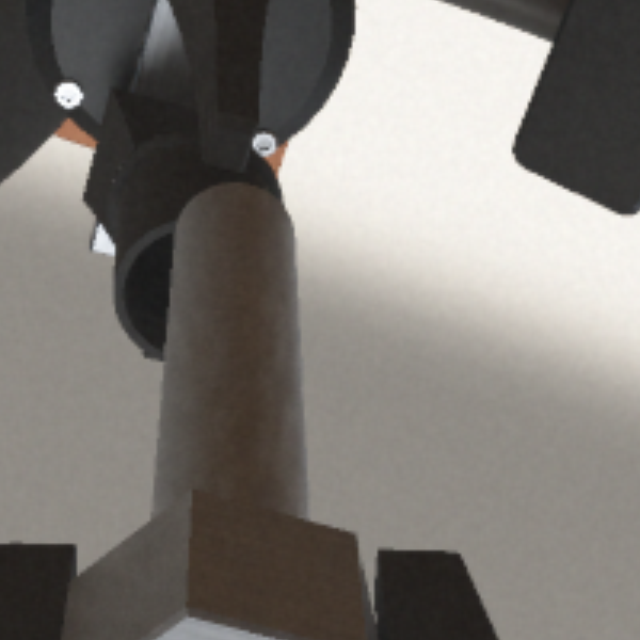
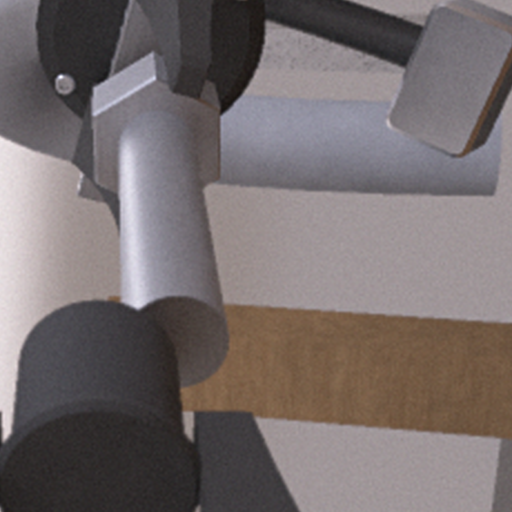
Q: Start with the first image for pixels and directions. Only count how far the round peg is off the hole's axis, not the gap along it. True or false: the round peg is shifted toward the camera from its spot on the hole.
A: True

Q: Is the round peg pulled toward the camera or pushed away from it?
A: pulled

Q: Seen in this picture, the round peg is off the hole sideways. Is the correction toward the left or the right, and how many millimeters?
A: Toward the left, 4.9 mm

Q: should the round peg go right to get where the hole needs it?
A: no

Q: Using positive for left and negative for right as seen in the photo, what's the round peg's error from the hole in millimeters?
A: -4.9 mm

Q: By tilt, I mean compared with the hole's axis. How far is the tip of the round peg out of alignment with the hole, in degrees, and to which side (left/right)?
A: 2 degrees, right

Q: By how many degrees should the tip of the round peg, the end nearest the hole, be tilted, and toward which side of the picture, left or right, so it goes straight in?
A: 2° to the left
